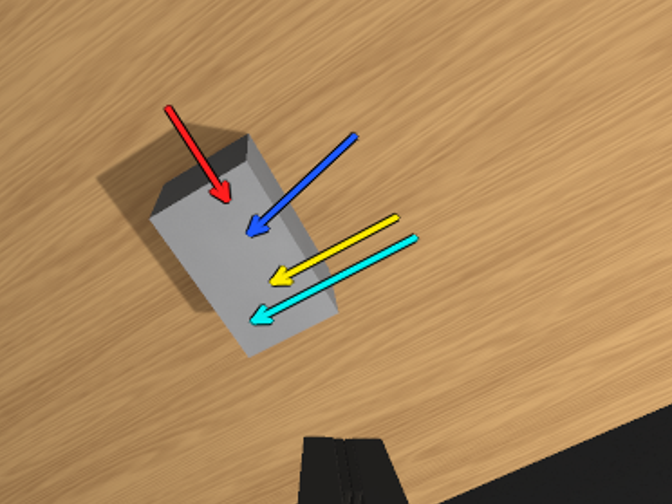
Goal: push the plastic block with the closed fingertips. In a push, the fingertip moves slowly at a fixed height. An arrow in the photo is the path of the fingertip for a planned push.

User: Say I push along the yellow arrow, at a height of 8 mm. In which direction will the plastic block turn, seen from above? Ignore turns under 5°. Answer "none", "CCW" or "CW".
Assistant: CW
